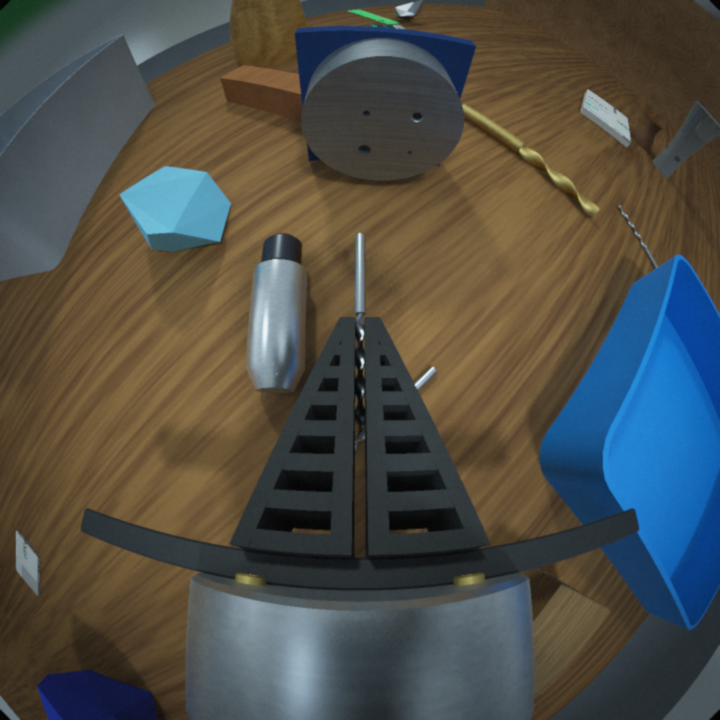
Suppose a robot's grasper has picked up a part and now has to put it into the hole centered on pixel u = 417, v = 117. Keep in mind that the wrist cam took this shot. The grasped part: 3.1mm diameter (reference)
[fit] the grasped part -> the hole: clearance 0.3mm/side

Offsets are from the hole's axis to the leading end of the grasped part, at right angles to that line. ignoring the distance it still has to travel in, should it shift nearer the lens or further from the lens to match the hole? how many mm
nearer the lens, 13 mm
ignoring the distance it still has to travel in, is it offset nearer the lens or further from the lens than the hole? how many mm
further from the lens, 13 mm
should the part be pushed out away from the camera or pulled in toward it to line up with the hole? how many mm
pulled in toward the camera, 13 mm
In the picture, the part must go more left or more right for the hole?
More right
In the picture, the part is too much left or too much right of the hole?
Too much left
